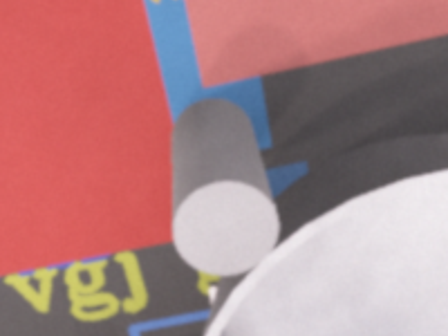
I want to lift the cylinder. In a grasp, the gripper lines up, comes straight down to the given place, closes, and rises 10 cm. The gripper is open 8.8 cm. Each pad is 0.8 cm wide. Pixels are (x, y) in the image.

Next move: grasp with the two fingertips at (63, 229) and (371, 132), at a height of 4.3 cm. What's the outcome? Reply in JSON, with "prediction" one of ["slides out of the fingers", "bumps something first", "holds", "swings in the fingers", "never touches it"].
{"prediction": "holds"}
